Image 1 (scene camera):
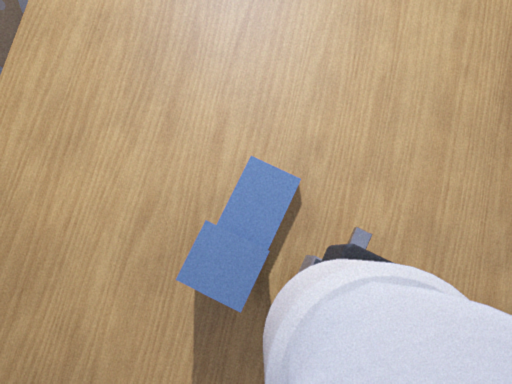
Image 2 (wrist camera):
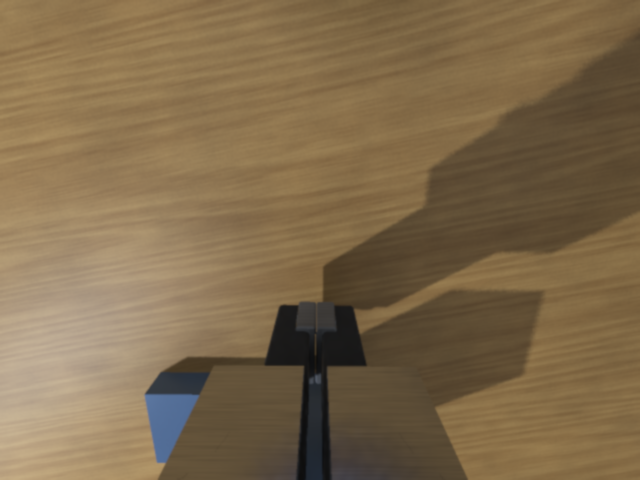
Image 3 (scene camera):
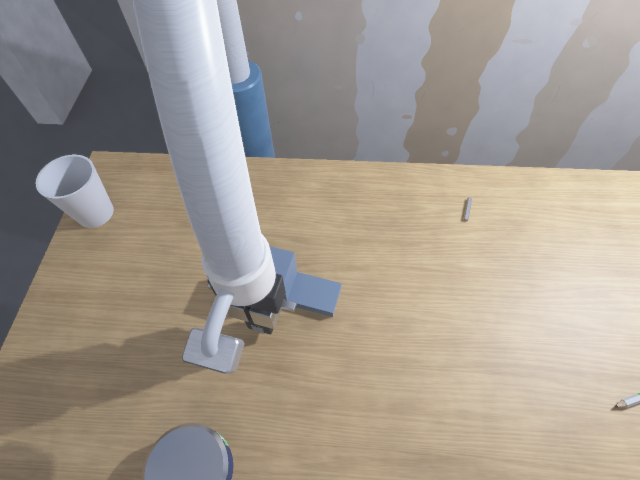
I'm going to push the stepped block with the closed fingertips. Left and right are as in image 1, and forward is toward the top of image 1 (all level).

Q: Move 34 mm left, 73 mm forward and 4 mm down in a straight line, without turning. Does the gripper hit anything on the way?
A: Yes.
